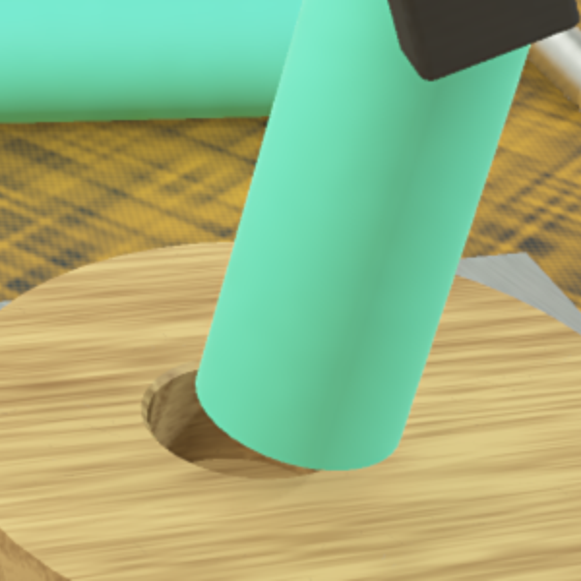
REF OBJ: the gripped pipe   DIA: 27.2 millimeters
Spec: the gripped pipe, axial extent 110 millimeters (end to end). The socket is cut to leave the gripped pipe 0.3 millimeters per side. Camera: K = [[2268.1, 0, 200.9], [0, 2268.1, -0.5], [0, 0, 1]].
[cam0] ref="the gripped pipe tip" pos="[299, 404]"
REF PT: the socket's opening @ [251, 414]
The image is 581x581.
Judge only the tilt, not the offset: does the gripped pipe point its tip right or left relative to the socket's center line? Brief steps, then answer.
Tip at [299, 404]
30 mm back along its center line: [360, 203]
If it were straight, that would be at [323, 196]
The difference has a component of 37.7 px right
At about 8.16 px/mm, that's 37.7 / 8.16 = 4.6 mm
Its rear end leans asin(4.6 / 30) = 9° that way, so its tip points left
So: Left
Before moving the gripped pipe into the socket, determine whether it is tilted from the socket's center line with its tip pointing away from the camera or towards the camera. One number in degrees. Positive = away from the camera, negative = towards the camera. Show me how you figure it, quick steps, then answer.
If it were straight, the gripped pipe would be seen about 58° from end-on
It's seen about 58° from end-on
Its rear end leans 58 - 58 = 0°
So: 0
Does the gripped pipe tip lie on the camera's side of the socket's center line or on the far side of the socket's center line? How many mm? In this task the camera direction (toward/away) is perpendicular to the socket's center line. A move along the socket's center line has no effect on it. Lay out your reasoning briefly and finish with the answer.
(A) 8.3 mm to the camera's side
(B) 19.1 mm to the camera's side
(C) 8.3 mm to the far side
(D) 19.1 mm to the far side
Tip at [299, 404], socket at [251, 414]
Gap along the axis ≈ 7.5 mm
Pushed straight in, it lands at [293, 454]
Its miss has a component of 34.8 px towards the camera
Scale that way ≈ 4.21 px/mm
Offset = 34.8 / 4.21 = 8.3 mm
So: A
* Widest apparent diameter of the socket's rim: 209 px
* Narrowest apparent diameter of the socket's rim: 113 px
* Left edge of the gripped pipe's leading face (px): [196, 378]
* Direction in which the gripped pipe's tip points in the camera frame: [-0.23, 0.89, 0.39]
